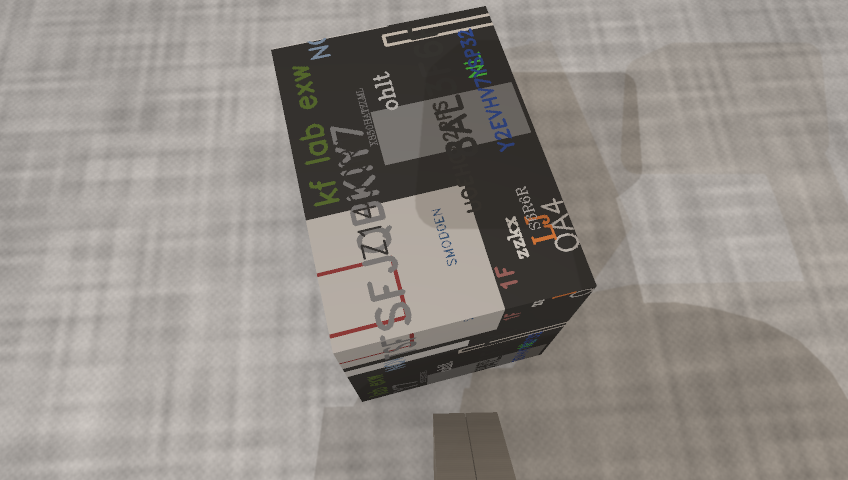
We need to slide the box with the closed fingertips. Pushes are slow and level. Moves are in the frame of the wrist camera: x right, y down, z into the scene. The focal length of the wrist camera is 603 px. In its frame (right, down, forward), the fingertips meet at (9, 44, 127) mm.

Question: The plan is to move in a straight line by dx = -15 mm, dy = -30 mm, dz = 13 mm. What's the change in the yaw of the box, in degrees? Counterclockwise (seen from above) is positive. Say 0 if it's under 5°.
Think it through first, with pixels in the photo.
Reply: The push goes from (464, 446) to (397, 296).
In the photo, it goes mostly up.
The center of mass is at (419, 217). Projected to the push's height, it's at (419, 237).
The push's line passes left of the center of mass.
Pushing up, left of the center of mass, turns it clockwise.
Answer: -17

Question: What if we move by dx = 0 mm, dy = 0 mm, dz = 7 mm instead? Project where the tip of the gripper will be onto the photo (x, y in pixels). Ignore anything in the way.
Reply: (462, 435)

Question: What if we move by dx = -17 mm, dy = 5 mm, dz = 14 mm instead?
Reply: (388, 448)
